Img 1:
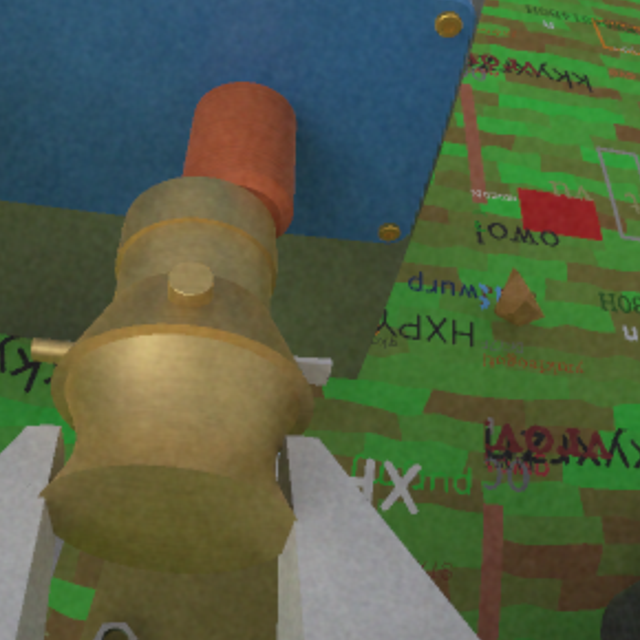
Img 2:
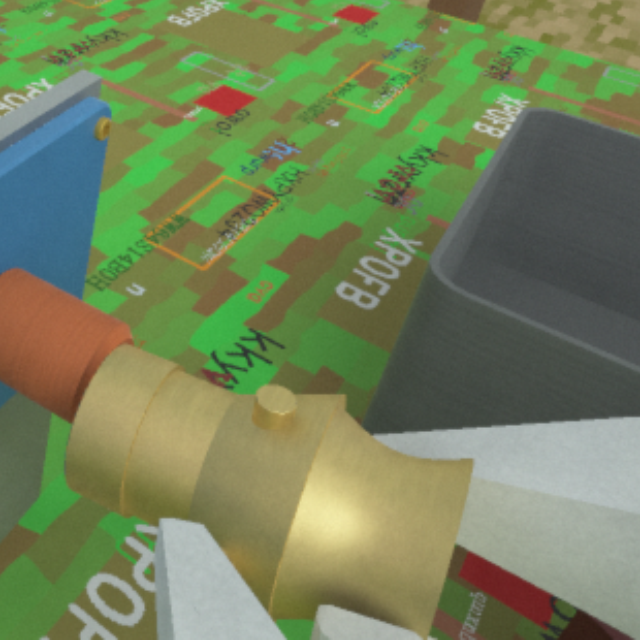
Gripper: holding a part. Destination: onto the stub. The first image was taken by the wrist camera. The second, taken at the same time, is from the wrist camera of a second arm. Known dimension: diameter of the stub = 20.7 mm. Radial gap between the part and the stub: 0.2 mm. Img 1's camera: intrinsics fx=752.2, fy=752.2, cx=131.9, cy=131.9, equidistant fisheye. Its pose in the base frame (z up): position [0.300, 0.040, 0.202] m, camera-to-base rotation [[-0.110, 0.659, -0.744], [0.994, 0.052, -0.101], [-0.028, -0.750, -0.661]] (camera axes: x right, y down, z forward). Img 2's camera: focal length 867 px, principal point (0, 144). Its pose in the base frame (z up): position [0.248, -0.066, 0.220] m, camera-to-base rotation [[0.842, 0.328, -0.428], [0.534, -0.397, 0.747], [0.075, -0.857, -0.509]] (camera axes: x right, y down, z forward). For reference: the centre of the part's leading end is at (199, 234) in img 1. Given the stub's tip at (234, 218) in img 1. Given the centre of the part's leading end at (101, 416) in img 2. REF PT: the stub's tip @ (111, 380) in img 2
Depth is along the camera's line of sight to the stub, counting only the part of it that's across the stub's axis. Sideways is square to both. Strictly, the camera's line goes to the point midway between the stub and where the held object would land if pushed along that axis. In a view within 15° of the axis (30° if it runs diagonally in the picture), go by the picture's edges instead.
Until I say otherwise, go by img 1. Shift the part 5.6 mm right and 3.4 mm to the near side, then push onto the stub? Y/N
No. Swing the part's rear end 3° left and 6° to the far side, pivoting on its leading end. Then make that move, and guide it straight on.
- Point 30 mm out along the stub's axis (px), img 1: (214, 365)
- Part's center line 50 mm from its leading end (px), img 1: (171, 489)
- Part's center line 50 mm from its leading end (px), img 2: (399, 551)
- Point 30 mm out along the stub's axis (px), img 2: (267, 468)
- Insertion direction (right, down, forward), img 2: [-0.80, -0.36, 0.48]
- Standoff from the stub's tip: 1.8 mm
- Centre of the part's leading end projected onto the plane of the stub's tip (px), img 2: (92, 411)
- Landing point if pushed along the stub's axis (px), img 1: (201, 227)
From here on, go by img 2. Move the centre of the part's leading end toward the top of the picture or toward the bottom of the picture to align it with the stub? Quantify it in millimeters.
Up, 6.4 mm
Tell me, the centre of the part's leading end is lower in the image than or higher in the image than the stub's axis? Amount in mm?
Lower, 6.4 mm
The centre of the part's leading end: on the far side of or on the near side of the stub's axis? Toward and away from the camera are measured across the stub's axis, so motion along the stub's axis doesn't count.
Near side
